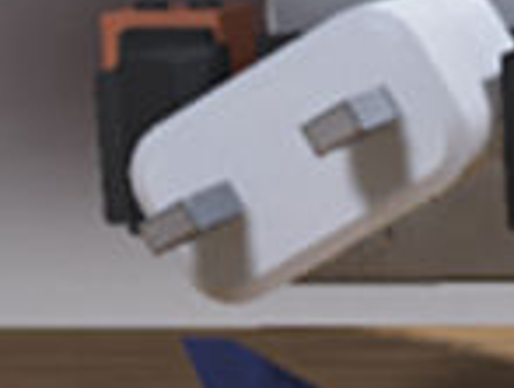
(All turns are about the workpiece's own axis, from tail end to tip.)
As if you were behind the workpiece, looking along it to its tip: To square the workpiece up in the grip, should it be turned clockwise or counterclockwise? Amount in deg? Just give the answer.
29° counterclockwise
